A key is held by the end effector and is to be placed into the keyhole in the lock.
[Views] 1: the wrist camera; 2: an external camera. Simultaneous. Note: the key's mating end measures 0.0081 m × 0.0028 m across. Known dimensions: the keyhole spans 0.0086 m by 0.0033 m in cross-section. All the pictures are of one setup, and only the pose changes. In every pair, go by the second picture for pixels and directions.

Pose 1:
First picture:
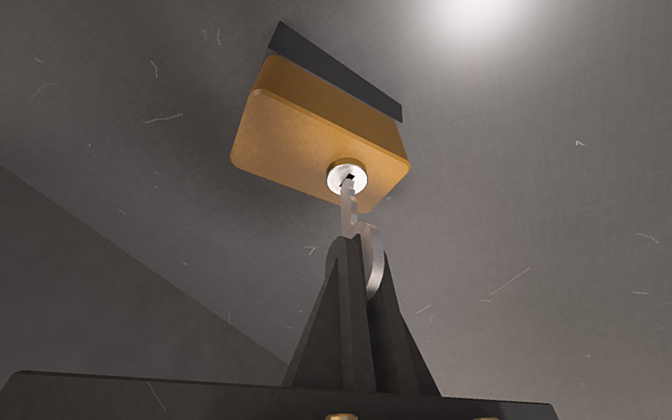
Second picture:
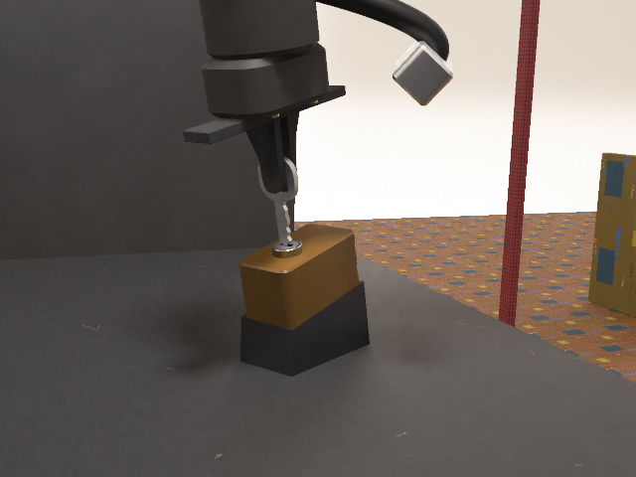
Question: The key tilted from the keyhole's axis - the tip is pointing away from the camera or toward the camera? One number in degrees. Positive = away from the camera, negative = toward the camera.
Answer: 0
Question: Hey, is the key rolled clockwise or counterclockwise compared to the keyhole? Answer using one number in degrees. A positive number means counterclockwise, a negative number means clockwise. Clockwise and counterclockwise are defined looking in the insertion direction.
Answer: 0
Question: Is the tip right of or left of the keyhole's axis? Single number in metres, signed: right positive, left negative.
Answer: 0.0000
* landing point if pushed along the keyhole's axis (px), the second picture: (286, 244)

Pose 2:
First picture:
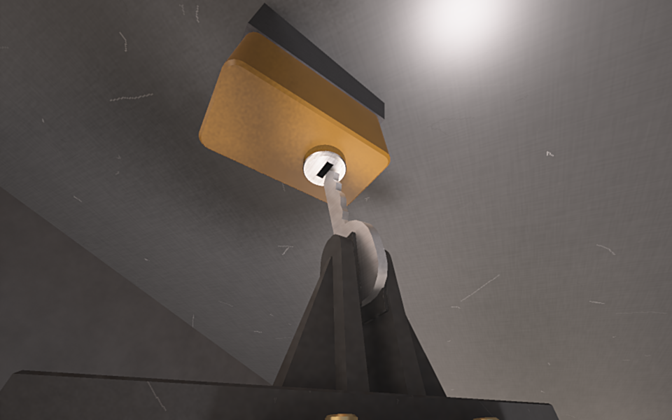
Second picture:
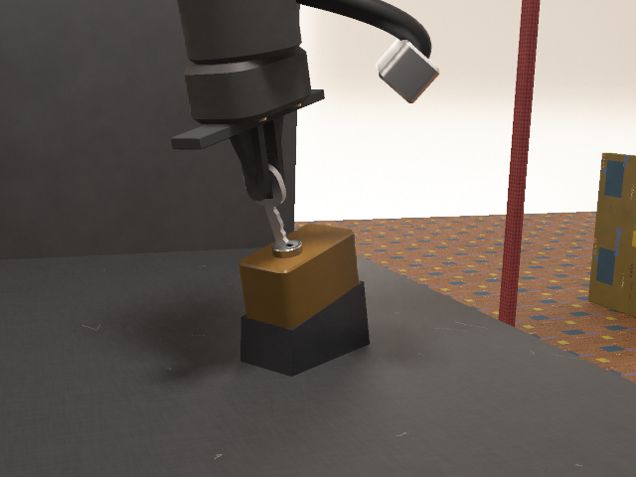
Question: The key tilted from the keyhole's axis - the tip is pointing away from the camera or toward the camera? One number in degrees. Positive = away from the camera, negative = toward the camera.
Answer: +7
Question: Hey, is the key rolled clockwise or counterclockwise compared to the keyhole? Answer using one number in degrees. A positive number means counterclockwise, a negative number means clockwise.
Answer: 0
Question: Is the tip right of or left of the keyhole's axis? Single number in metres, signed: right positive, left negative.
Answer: -0.0016
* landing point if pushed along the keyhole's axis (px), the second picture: (284, 246)

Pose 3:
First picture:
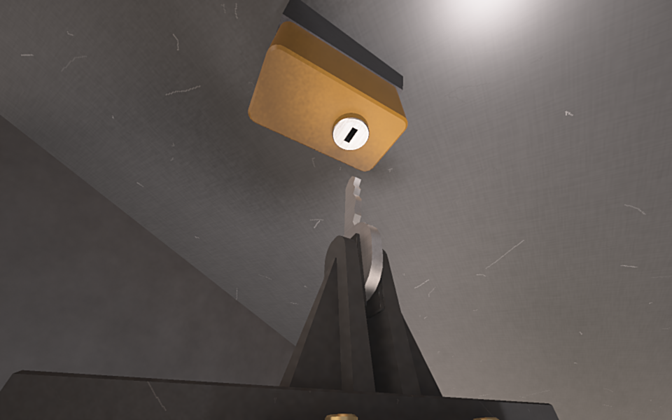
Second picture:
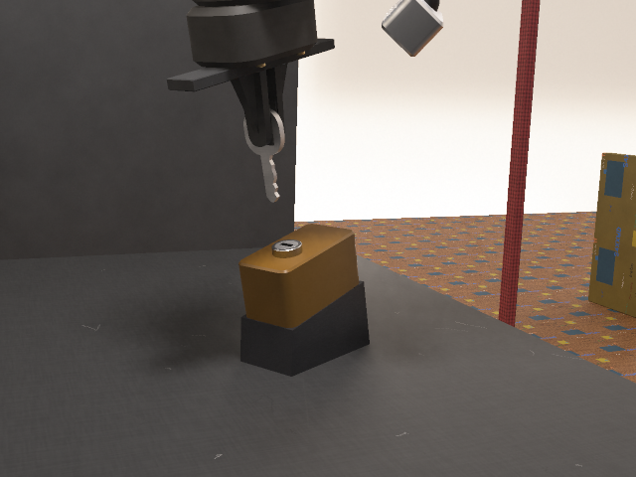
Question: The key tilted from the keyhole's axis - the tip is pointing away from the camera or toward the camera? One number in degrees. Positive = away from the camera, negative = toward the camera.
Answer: -3
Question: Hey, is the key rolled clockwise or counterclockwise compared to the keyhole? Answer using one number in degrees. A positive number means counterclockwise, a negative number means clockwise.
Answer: 0
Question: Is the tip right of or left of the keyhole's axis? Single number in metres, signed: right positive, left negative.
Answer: -0.0040
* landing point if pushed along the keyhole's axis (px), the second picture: (279, 245)

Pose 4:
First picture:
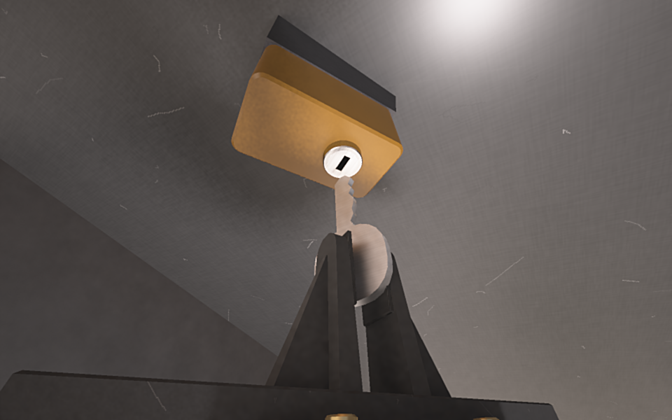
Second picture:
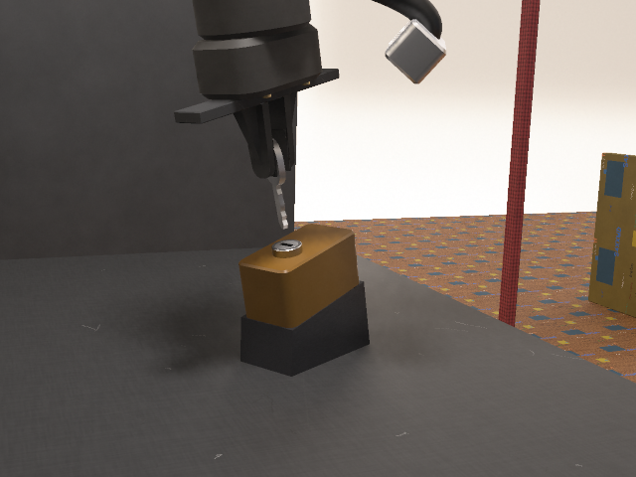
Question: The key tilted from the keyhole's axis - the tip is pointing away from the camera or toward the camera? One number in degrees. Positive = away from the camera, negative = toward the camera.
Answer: 0
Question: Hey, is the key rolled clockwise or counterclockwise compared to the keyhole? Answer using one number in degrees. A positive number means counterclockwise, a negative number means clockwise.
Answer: -28
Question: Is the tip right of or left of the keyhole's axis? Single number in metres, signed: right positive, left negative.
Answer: 0.0000
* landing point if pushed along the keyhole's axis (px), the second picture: (286, 244)

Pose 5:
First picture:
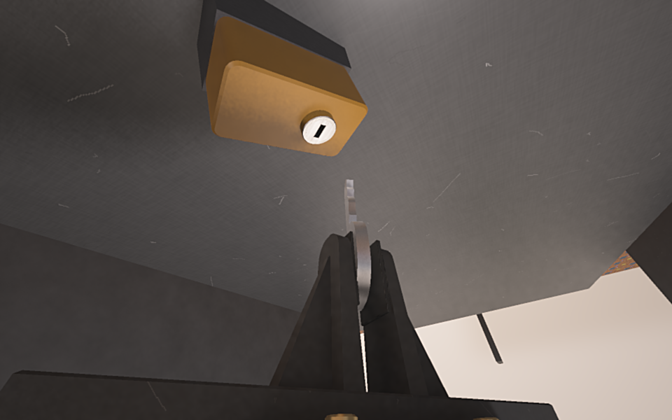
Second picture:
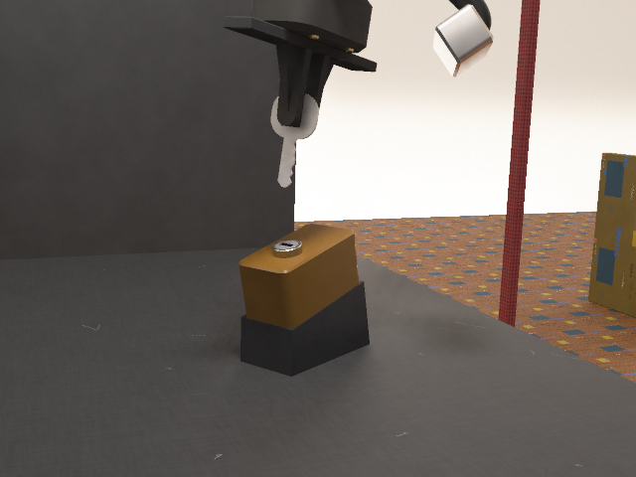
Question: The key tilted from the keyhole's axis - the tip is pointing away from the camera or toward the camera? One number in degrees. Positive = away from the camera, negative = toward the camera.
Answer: -14
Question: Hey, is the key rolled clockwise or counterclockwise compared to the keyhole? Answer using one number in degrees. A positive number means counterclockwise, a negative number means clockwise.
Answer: +23
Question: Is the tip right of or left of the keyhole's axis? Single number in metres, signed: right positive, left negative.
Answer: +0.0029
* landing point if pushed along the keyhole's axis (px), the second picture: (291, 246)

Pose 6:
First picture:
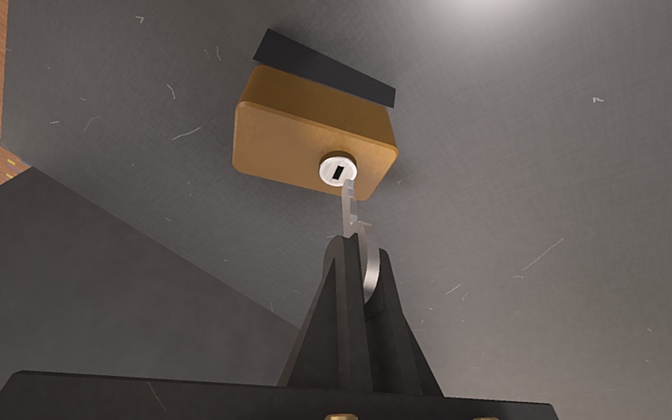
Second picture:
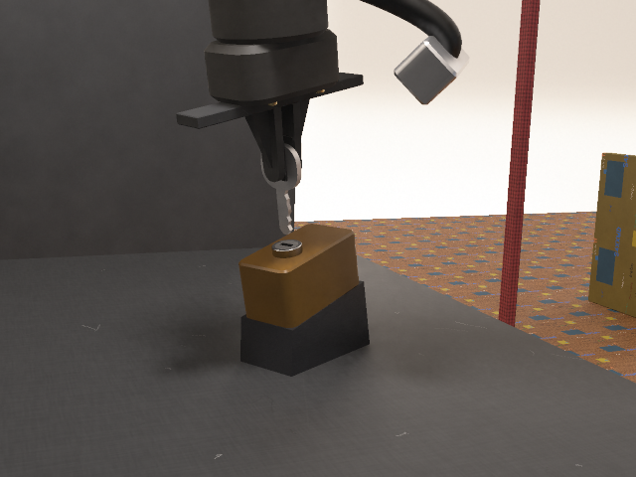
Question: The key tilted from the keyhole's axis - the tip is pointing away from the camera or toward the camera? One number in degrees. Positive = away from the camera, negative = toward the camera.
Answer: +2
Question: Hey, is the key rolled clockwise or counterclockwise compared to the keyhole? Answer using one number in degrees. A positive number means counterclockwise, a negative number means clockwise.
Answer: -1
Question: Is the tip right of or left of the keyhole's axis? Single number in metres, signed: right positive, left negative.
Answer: +0.0010
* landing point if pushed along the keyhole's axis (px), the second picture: (288, 247)
